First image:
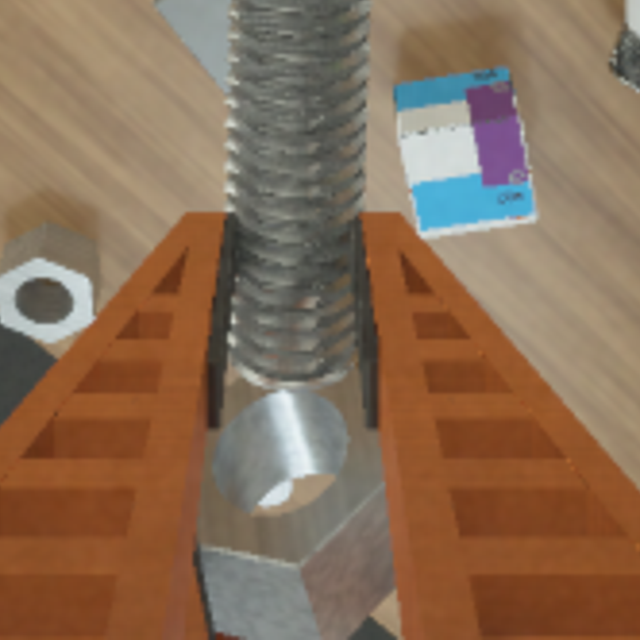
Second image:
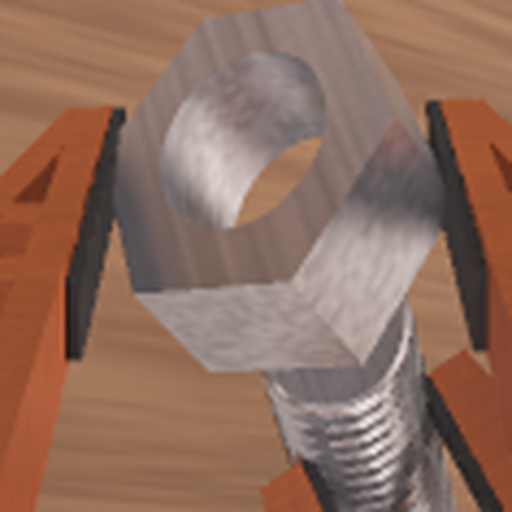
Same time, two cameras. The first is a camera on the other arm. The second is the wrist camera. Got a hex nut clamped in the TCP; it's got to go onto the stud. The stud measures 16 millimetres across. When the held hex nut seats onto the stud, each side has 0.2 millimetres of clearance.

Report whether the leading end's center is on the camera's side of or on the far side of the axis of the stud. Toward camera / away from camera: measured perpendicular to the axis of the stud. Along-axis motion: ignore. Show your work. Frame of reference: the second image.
The second image: leading end at [310, 219], stud at [330, 322]
The first image: leading end at [280, 449], stud at [291, 347]
Let g be the gap along the axis, d the offset away from the second image's camera, and s the offset to the right in the second image
s ≈ 0.8 mm
In the second image it looks 8.3 mm out along the axis: 0.49 g + 0.87 d = 8.3
In the first image it looks 10.7 mm out along the axis: 0.8 g - 0.58 d + 0.14 s = 10.7
Solving: g = 14.3 mm, d = 1.5 mm
Answer: far side

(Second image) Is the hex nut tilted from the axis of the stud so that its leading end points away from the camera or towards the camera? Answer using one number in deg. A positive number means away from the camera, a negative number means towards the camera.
-5
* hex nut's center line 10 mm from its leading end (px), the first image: [299, 512]
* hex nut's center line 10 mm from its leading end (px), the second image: [260, 158]
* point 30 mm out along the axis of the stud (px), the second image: [275, 129]
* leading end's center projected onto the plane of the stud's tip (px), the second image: [333, 305]
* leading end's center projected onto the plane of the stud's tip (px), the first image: [282, 339]

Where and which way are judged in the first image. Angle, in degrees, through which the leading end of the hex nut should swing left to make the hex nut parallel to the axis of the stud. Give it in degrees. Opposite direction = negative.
-15

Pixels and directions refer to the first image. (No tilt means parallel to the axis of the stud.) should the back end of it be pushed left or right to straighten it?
left
